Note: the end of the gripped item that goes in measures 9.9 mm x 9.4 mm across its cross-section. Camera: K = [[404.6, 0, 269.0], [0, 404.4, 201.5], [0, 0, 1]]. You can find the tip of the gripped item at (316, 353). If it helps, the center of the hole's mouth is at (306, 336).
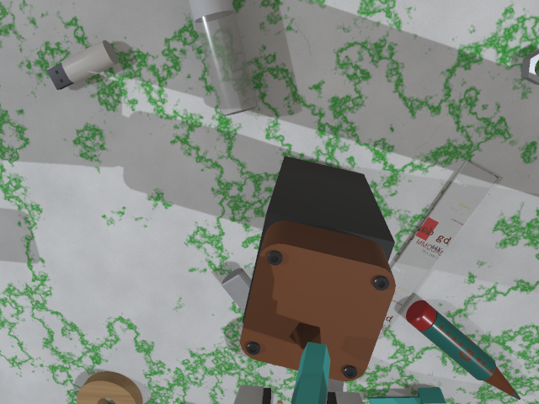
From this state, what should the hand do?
Swing the gripped item's rear end 6° right and 3° away from the camera, pivoting on its tip. Roll it 10° clockwise, as seen from its rear end. Move the gripped item 3.4 mm left and 0.6 mm toward the camera. Then guide it straight in.

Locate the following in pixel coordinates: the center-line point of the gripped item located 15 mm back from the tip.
(311, 384)

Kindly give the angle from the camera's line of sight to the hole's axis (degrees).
37°

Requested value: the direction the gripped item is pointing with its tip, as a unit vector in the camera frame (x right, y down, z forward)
[0.21, -0.27, 0.94]

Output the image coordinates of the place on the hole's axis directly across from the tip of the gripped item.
(306, 352)

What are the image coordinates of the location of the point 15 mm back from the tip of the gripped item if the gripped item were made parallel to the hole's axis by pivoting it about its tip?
(316, 387)

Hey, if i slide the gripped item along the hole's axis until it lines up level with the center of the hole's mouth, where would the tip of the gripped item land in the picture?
(316, 338)
